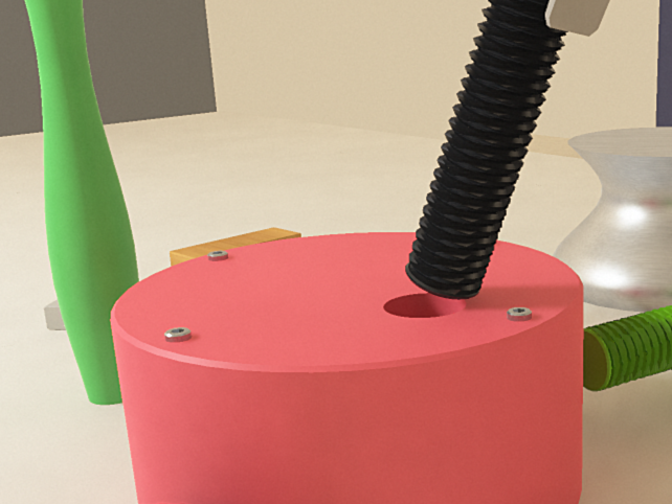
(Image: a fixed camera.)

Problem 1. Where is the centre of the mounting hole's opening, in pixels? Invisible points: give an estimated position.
(424, 305)
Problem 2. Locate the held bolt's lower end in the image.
(442, 280)
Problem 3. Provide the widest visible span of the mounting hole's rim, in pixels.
83
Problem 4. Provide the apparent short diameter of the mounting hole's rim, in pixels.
25
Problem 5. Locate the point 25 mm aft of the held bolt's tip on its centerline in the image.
(471, 189)
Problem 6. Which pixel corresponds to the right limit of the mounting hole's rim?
(466, 303)
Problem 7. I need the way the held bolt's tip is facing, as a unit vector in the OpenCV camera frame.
[-0.29, 0.84, 0.45]
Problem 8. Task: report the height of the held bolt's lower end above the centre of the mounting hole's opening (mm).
4.9
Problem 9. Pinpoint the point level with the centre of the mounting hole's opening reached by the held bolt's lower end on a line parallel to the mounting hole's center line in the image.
(442, 299)
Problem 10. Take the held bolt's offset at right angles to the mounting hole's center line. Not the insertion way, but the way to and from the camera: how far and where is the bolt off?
3.8 mm too far from the camera
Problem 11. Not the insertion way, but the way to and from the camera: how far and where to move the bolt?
3.8 mm closer to the camera
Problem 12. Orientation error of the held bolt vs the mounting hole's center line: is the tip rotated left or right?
left
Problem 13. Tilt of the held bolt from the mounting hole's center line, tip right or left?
left
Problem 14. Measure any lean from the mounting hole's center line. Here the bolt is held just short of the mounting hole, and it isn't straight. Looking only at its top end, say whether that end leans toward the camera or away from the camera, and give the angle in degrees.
Toward the camera, 10°
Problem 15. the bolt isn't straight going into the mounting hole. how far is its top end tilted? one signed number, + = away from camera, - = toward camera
-10°
